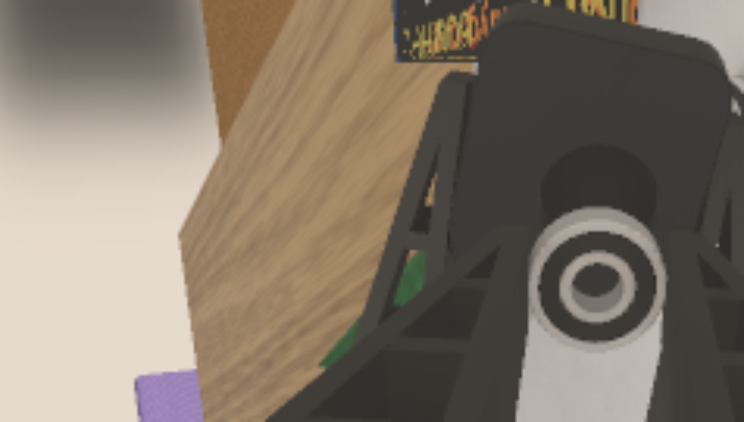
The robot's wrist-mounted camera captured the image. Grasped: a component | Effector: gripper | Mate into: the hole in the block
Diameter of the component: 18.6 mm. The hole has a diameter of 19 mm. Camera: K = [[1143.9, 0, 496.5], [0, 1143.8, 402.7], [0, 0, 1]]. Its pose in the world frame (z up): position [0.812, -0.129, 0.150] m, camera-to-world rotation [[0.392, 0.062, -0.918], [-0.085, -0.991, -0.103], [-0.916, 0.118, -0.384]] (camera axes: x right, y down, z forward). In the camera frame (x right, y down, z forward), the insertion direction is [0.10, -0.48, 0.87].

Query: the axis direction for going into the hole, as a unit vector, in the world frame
[-0.79, 0.38, -0.48]
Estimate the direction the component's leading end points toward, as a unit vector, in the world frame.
[-0.84, 0.33, -0.42]
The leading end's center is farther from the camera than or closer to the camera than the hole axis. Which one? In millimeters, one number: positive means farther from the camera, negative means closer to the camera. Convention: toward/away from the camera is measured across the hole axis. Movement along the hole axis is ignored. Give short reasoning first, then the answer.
Leading end at [595, 272], hole at [598, 204]
Gap along the axis ≈ 23.9 mm
Pushed straight in, it lands at [598, 214]
Its miss has a component of 10.5 px farther from the camera
Scale that way ≈ 6.13 px/mm
Offset = 10.5 / 6.13 = 1.7 mm
Answer: 1.7
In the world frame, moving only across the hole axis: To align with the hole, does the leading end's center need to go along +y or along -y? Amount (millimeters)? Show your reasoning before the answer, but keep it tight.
Move right ≈ 0.0 mm, along [0.47, -0.13, -0.87]
Move farther from the camera ≈ -1.7 mm, along [-0.39, -0.92, -0.07]
y: 0.0 × -0.13 + -1.7 × -0.92 = 1.6 mm
Answer: +y, 1.6 mm
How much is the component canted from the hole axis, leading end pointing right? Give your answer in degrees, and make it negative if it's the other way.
-4
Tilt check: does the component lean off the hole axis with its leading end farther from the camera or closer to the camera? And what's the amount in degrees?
farther, 3°
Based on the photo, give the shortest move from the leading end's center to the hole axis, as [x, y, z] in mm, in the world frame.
[0.7, 1.6, 0.1]
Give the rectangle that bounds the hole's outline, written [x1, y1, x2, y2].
[538, 144, 659, 260]
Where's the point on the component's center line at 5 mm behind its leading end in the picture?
[596, 284]
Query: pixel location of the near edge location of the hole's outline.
[601, 144]
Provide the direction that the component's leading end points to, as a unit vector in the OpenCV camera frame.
[0.03, -0.43, 0.90]
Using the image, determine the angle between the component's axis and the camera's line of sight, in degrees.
19°
